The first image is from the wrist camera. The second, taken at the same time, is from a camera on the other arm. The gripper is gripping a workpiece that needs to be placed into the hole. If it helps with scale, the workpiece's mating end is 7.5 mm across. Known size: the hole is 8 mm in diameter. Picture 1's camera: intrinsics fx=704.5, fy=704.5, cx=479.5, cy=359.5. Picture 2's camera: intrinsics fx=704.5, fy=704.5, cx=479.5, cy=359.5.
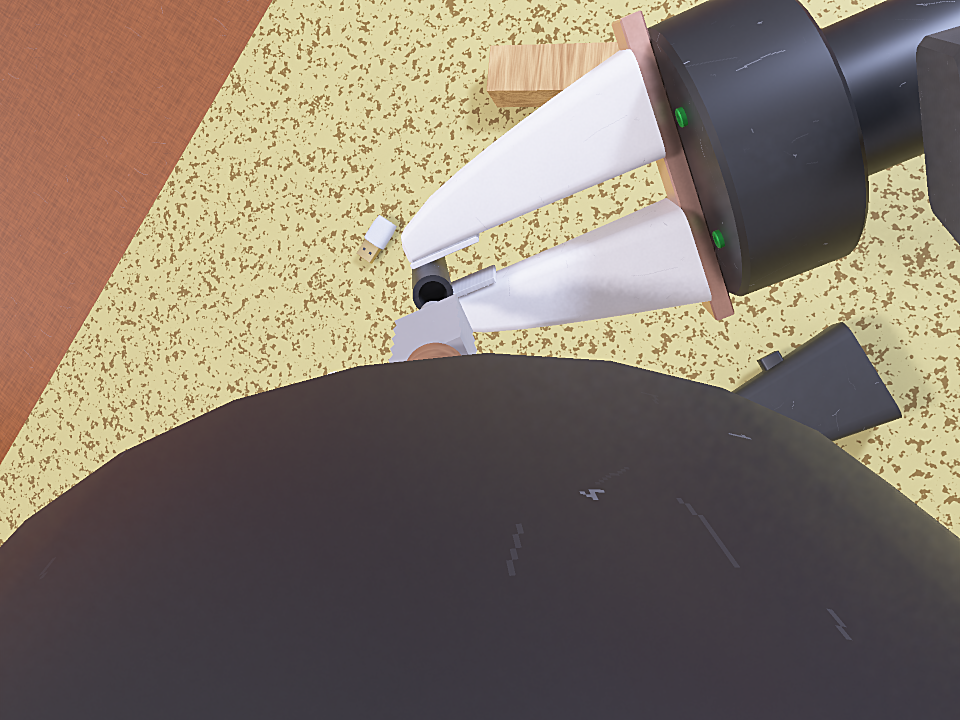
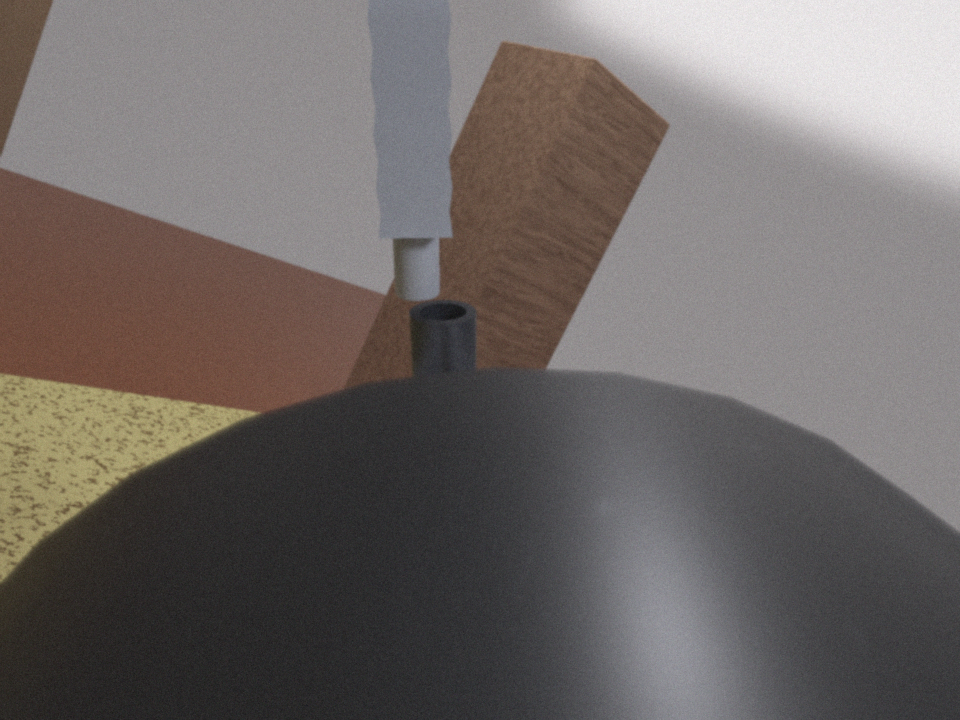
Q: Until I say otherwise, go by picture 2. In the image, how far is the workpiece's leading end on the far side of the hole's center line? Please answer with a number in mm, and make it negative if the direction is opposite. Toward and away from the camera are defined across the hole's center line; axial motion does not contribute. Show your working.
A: Picture 2: tip at [417, 293], hole at [442, 311]
Picture 1: tip at [433, 313], hole at [433, 295]
Let g be the gap along the axis, d the offset away from picture 2's camera, and s the offset to the right in picture 2
s ≈ -4.2 mm
In picture 2 it looks 3.0 mm out along the axis: 0.93 g + 0.36 d + 0.01 s = 3.0
In picture 1 it looks -0.5 mm across the axis (right is positive): -0.96 d - 0.29 s = -0.5
Solving: g = 2.6 mm, d = 1.8 mm
=> +1.8
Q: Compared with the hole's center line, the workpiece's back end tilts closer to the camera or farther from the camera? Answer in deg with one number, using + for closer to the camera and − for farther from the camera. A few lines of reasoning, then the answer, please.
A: If it were straight, the workpiece would be seen about 70° from end-on
It's seen about 72° from end-on
Its back end leans 72 - 70 = 2° farther from the camera, so its tip points closer to the camera
=> -2
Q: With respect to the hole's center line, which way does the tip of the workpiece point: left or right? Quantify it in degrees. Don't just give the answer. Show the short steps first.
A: Tip at [417, 293]
30 mm back along its center line: [411, 104]
If it were straight, that would be at [410, 105]
The difference has a component of 1.7 px right
At about 6.67 px/mm, that's 1.7 / 6.67 = 0.3 mm
Its back end leans asin(0.3 / 30) = 1° that way, so its tip points left
=> 1 deg left
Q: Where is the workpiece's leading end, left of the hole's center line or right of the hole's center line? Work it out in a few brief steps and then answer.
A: Tip at [417, 293], hole at [442, 311]
Gap along the axis ≈ 2.6 mm
Pushed straight in, it lands at [417, 308]
Its miss has a component of 24.8 px left
Scale that way ≈ 5.94 px/mm
Offset = 24.8 / 5.94 = 4.2 mm
=> left
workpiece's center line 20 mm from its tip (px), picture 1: [434, 336]
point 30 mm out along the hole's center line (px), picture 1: [437, 327]
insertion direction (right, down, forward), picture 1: [-0.09, -0.34, 0.94]
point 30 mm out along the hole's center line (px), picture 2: [438, 124]
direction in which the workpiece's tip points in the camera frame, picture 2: [-0.01, 0.91, 0.40]
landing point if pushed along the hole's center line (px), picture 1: [433, 311]
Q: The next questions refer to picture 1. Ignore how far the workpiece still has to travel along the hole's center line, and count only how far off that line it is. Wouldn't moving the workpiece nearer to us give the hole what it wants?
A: Yes
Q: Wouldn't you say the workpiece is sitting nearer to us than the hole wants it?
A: No
